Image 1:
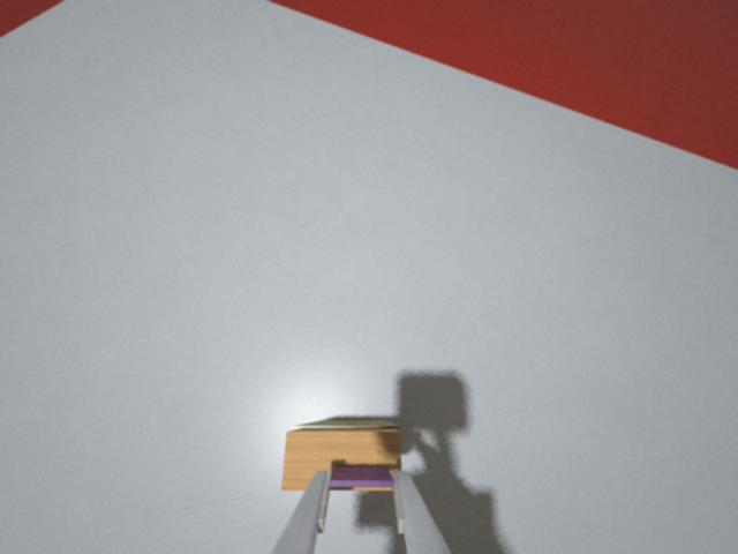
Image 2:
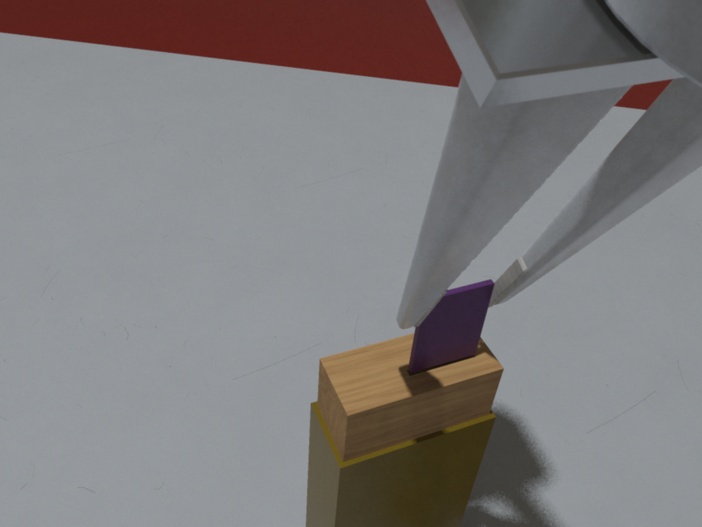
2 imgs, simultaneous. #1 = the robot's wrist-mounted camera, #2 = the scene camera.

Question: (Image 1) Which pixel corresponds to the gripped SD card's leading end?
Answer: (361, 469)

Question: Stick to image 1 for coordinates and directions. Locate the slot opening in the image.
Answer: (361, 468)

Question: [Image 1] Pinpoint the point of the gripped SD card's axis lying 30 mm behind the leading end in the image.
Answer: (361, 482)

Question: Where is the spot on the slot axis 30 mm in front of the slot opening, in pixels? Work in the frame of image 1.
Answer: (361, 481)

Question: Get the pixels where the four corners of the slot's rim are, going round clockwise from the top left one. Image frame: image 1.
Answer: (335, 465), (387, 465), (388, 471), (335, 471)

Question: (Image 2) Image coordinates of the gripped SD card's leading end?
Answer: (442, 361)

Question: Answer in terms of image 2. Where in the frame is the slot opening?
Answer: (441, 363)

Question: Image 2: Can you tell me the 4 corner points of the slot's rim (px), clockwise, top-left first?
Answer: (406, 370), (471, 351), (475, 356), (409, 376)

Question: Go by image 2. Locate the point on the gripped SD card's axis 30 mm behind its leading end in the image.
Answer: (457, 294)

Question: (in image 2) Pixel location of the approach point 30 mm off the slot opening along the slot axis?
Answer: (456, 297)

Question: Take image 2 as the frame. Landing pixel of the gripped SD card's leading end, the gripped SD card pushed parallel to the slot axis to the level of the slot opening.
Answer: (441, 363)

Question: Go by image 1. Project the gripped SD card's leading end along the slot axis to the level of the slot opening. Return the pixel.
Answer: (361, 468)

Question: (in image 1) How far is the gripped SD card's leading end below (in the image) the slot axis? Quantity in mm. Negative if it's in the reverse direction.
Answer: 0.2

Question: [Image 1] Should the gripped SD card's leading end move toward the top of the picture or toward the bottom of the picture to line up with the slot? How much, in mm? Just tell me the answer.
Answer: Up, 0.2 mm

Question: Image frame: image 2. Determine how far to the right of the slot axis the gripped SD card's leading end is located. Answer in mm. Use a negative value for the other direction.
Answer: 0.1
